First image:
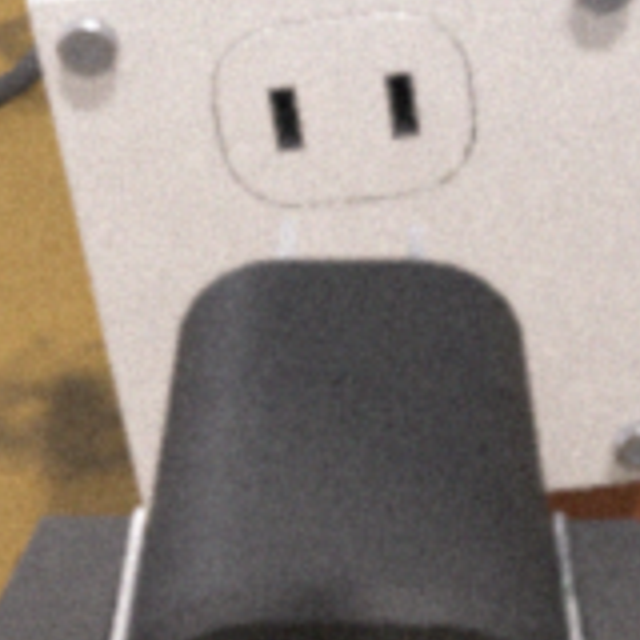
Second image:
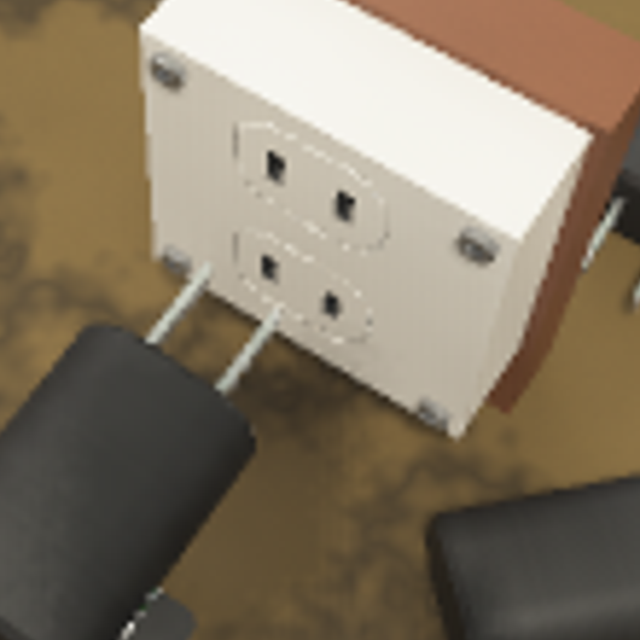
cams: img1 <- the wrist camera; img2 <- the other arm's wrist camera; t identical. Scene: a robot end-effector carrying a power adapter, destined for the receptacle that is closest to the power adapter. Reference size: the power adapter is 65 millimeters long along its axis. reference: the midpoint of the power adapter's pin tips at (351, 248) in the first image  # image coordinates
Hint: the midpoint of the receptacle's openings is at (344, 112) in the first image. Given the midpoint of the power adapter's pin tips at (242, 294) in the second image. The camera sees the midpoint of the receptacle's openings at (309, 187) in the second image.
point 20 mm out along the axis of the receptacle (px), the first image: (342, 201)
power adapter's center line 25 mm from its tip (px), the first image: (350, 391)
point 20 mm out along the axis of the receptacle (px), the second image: (237, 281)
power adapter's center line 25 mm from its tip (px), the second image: (148, 418)
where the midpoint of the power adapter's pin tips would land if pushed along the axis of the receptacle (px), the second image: (308, 208)
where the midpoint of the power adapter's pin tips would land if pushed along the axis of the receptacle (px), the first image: (352, 162)
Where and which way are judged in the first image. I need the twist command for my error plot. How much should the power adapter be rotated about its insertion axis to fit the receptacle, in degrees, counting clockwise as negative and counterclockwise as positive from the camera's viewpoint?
8.2°
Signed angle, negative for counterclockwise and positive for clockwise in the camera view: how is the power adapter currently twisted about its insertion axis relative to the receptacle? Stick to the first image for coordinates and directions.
8.2°
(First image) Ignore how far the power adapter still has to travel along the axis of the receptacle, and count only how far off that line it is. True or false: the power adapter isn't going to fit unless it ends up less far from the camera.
True
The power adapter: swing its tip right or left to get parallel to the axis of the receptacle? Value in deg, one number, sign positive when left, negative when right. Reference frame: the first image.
0.0
